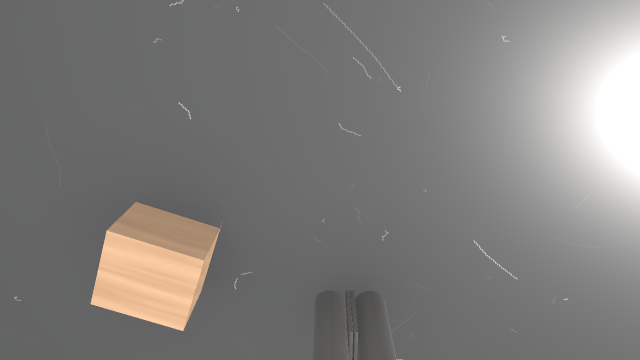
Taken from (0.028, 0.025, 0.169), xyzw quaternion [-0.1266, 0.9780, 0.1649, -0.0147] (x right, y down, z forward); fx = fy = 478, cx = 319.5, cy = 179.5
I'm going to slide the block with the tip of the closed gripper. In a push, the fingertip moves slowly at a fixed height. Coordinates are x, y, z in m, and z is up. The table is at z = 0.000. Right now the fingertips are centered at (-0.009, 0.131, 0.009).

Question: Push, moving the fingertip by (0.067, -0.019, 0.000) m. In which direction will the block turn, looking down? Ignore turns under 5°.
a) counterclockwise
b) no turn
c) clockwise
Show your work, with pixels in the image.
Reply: The push goes from (349, 316) to (189, 234).
In the image, it goes mostly left.
The center of mass is at (158, 264). Projected to the push's height, it's at (162, 259).
The push's line passes above the center of mass.
Pushing left, above the center of mass, turns it counterclockwise.
Answer: a
